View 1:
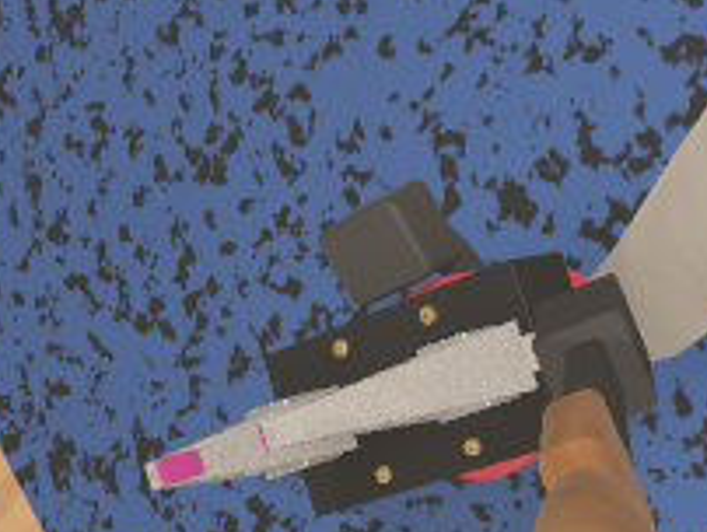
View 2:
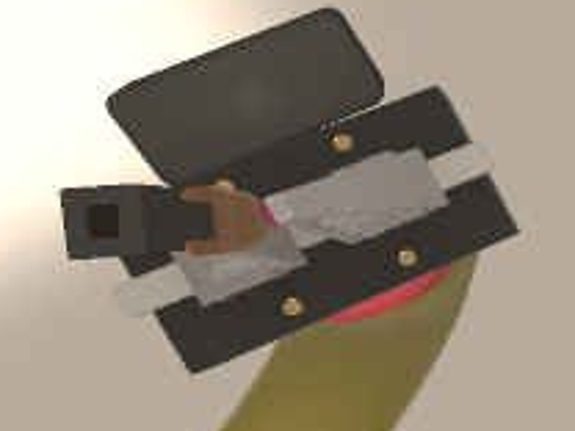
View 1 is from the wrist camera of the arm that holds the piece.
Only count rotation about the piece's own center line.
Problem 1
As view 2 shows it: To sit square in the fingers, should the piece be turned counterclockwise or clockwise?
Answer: counterclockwise

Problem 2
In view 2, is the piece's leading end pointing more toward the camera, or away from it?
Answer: toward

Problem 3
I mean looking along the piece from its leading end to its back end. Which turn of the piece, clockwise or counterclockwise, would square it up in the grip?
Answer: counterclockwise

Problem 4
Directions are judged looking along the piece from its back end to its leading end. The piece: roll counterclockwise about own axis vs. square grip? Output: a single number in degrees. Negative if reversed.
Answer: 20.1

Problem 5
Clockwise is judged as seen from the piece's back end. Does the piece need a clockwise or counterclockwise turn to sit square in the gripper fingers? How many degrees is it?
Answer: clockwise, 20.1°
